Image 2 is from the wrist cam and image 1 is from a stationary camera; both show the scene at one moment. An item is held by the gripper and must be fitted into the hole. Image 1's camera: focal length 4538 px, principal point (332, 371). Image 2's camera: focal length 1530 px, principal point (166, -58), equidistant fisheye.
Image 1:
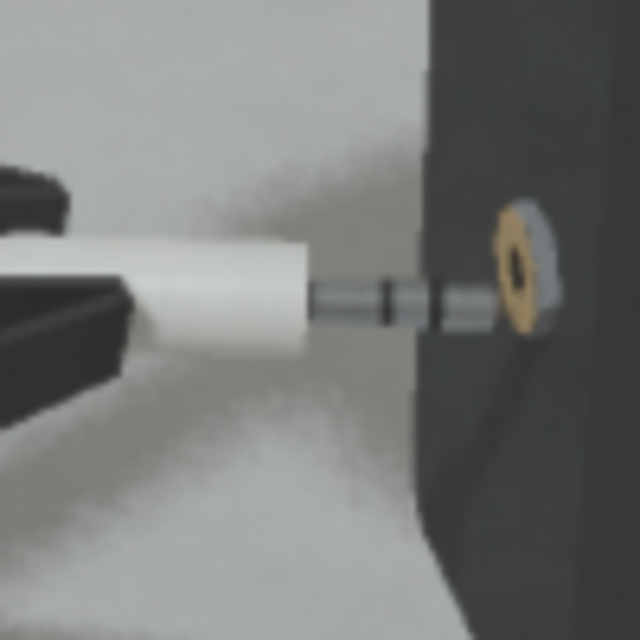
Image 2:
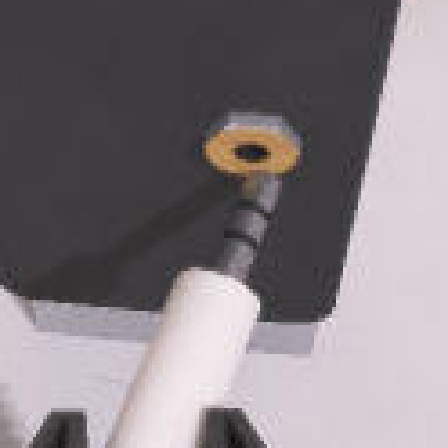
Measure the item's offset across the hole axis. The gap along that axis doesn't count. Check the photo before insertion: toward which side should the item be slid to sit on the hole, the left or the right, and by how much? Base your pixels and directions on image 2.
The left, 1.6 mm

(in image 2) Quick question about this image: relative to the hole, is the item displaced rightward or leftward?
It's displaced rightward.

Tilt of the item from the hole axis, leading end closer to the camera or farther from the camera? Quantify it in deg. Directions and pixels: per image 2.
1° farther

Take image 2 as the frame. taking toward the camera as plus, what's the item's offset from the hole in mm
-1.8 mm

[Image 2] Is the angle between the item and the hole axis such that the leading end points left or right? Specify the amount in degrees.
15° right

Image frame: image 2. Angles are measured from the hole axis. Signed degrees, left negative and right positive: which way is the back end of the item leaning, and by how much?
-15°

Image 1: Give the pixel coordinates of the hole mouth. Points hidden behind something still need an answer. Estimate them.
(516, 270)

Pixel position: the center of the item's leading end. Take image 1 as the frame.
(501, 305)

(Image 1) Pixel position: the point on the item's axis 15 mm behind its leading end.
(291, 300)

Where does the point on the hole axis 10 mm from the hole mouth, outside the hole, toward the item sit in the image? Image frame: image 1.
(382, 288)

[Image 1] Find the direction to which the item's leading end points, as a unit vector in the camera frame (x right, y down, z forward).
[1.00, 0.03, 0.02]

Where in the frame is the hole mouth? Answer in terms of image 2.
(251, 152)

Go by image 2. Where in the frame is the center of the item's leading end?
(265, 176)

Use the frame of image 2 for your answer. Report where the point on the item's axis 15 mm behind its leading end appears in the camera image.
(214, 302)

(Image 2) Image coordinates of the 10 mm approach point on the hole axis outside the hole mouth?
(244, 241)

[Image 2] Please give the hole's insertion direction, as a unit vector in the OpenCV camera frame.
[0.10, -0.77, 0.63]

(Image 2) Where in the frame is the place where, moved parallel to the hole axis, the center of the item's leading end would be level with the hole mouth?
(266, 163)

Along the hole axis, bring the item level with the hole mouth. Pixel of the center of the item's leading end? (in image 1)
(521, 303)
